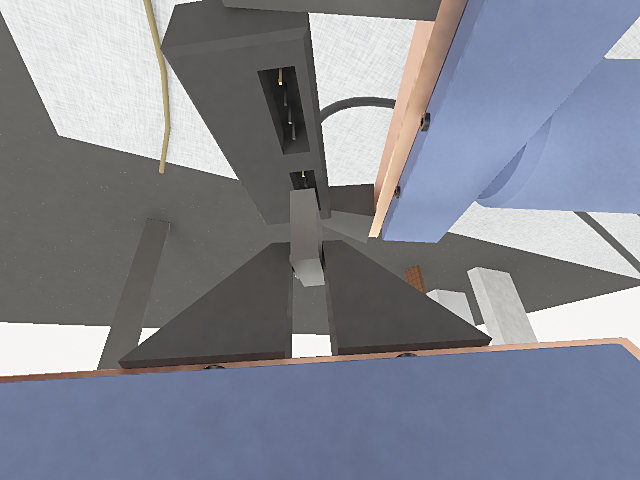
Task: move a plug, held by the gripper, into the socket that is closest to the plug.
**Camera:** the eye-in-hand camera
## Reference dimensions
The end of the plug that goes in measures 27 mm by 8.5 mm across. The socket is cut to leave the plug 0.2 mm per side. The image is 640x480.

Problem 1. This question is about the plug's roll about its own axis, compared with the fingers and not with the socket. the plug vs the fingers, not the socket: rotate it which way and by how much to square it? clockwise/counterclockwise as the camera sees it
clockwise, 7°
